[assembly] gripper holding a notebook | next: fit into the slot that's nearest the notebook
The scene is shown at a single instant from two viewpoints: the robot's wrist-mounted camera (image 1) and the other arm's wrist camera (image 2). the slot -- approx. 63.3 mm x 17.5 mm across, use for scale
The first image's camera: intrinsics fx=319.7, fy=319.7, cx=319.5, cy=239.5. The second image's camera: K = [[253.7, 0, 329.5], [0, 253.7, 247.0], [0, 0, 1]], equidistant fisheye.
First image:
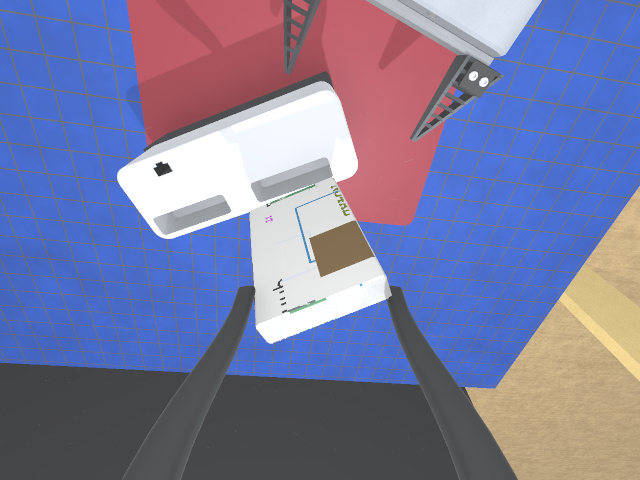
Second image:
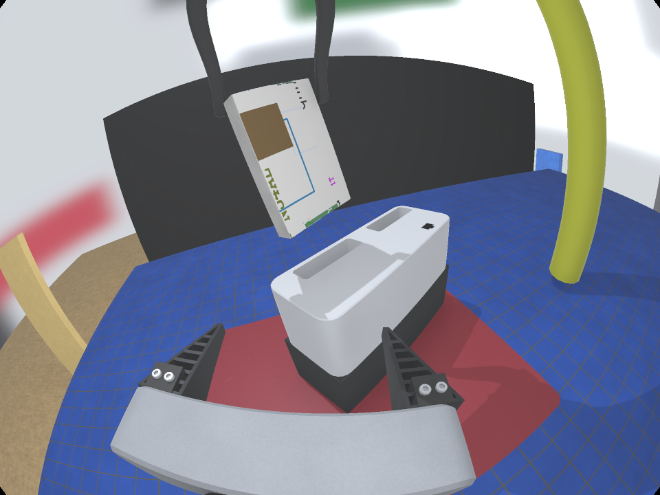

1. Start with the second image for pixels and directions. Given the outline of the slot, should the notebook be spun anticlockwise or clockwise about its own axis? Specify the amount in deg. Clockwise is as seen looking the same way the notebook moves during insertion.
0 degrees
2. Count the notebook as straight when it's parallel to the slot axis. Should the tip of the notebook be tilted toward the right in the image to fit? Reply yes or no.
no
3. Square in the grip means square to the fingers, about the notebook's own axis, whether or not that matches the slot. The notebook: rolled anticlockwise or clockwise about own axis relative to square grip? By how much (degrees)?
anticlockwise, 19 degrees
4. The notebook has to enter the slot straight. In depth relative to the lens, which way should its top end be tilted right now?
Toward the lens
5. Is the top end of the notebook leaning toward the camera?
No
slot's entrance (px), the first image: [291, 180]
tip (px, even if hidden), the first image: [294, 203]
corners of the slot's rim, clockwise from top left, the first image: [249, 183], [326, 156], [334, 177], [258, 203]
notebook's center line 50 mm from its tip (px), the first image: [307, 247]
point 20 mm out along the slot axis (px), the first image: [290, 190]
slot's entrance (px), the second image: [329, 256]
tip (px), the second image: [317, 216]
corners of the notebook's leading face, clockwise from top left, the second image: [279, 236], [337, 198], [351, 198], [291, 238]
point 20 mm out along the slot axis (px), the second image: [325, 233]
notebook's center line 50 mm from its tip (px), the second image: [292, 151]
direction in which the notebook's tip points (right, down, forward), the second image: [0.32, 0.84, 0.43]
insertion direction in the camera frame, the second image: [0.14, 0.87, 0.47]
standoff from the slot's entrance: 33.8 mm
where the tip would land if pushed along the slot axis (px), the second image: [324, 256]
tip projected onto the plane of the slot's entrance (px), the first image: [295, 184]
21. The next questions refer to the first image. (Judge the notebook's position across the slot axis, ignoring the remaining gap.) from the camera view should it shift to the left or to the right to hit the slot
to the left
